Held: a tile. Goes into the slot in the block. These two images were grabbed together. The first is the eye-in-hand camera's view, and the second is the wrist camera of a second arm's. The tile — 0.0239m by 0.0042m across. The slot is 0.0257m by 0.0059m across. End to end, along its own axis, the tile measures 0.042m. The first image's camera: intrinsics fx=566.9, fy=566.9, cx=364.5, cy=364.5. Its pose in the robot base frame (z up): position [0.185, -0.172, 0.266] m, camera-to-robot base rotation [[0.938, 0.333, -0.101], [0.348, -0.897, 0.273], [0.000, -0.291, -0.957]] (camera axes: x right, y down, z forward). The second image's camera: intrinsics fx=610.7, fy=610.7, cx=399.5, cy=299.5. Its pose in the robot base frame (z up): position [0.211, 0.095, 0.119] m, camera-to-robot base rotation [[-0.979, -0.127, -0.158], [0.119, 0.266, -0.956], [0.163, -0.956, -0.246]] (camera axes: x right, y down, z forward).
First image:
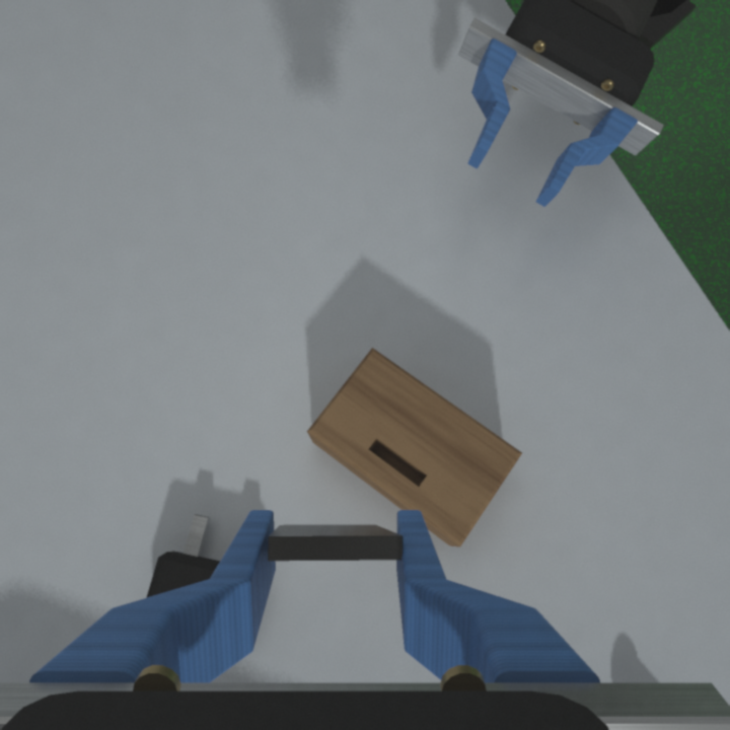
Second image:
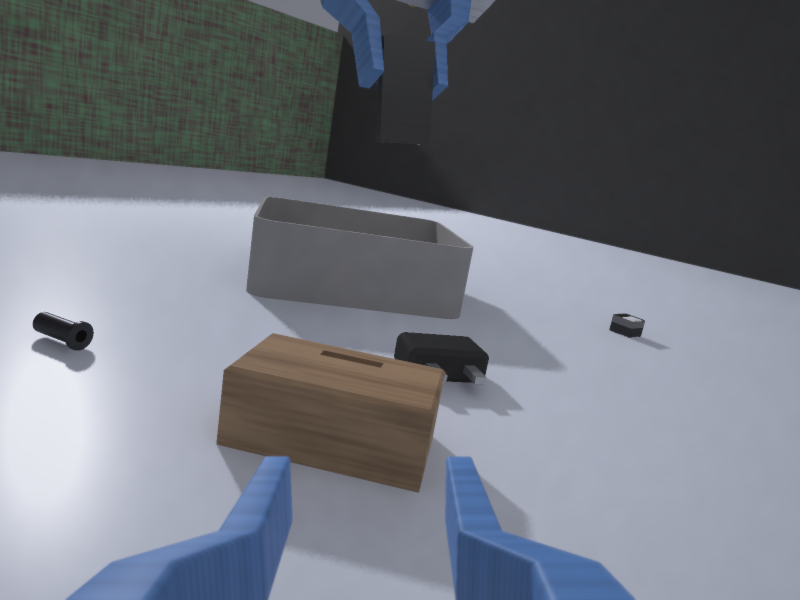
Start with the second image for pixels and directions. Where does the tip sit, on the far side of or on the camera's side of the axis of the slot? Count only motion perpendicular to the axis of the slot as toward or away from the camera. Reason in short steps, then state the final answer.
Tip at (403, 143), slot at (351, 358)
Gap along the axis ≈ 87.4 mm
Pushed straight in, it lands at (372, 334)
Its miss has a component of 26.7 px away from the camera
Scale that way ≈ 0.75 px/mm
Offset = 26.7 / 0.75 = 35.6 mm
=> far side
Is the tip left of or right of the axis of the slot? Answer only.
right
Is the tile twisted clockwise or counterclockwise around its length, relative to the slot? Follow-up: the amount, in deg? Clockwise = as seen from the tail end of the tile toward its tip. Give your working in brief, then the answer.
Across its tip, its midline runs from (378, 141) to (427, 144)
Matched to the slot, that would run from (375, 142) to (430, 144)
So it's rolled about 37° counterclockwise
=> 37 deg counterclockwise
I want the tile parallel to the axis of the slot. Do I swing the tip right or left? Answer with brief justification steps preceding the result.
Tip at (403, 143)
30 mm back along its center line: (406, 69)
If it were straight, that would be at (415, 70)
The difference has a component of 8.4 px left
At about 2.4 px/mm, that's 8.4 / 2.4 = 3.5 mm
Its tail end leans asin(3.5 / 30) = 7° that way, so its tip points right
=> left
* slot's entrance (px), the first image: (397, 462)
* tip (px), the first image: (328, 533)
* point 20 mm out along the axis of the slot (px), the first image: (400, 455)
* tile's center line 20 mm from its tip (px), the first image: (331, 539)
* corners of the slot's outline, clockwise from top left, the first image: (376, 438), (427, 475), (418, 487), (368, 449)
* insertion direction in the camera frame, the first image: [0.00, 0.29, 0.96]
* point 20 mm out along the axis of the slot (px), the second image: (358, 312)
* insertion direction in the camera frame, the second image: [-0.16, 0.96, 0.25]
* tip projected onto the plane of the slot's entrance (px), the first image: (341, 534)
